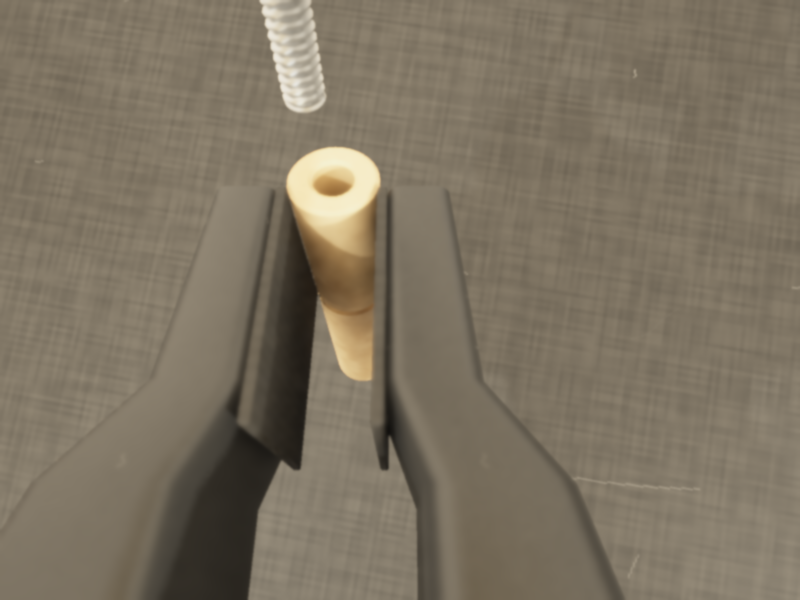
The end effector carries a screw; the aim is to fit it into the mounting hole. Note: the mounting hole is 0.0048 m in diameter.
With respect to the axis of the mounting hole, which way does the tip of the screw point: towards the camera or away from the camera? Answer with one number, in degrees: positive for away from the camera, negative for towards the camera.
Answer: -1

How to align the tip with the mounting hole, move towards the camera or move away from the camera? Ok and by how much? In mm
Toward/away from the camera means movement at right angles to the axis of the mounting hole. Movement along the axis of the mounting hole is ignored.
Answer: 2.6 mm towards

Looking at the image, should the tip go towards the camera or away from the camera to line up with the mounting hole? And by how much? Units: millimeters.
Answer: 2.6 mm towards

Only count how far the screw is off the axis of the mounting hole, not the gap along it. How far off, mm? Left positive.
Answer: 1.3 mm

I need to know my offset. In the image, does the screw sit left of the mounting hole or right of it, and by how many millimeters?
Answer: Left of it, 1.3 mm

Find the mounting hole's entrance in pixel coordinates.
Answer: (333, 177)

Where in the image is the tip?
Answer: (305, 101)

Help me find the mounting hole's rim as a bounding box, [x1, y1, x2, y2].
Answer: [311, 162, 354, 194]

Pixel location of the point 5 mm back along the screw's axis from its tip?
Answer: (295, 51)

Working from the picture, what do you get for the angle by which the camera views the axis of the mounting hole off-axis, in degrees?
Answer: 45

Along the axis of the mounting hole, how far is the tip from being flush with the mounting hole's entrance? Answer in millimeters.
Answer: 8.0 mm

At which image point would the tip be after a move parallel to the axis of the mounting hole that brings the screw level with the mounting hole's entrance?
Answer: (318, 162)

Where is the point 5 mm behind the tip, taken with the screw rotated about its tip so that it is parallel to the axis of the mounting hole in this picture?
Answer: (295, 51)

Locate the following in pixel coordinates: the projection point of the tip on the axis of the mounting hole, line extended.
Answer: (322, 117)
